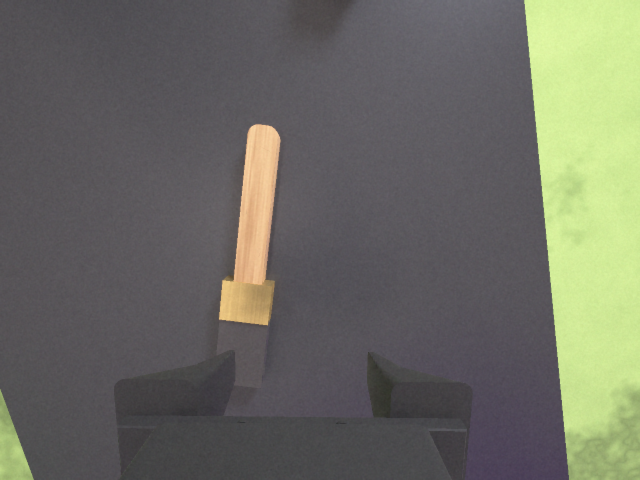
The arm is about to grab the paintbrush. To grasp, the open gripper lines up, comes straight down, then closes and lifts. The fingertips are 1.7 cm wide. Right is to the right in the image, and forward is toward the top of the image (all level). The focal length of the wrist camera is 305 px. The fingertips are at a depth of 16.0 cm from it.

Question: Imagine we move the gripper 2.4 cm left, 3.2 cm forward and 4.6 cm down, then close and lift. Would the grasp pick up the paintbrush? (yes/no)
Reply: yes
